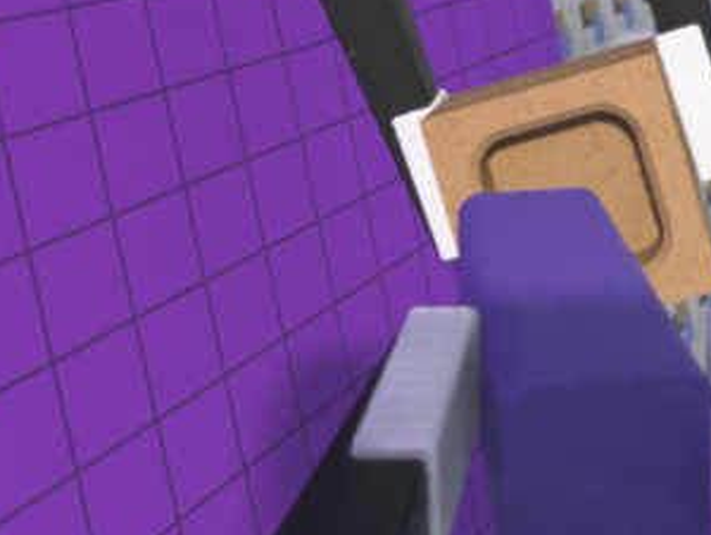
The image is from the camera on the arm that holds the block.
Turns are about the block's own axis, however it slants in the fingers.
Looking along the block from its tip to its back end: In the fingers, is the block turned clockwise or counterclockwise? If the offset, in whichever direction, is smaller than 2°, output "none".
none
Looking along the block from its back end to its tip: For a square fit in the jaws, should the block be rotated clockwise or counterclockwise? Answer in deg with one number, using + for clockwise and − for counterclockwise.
-0.4
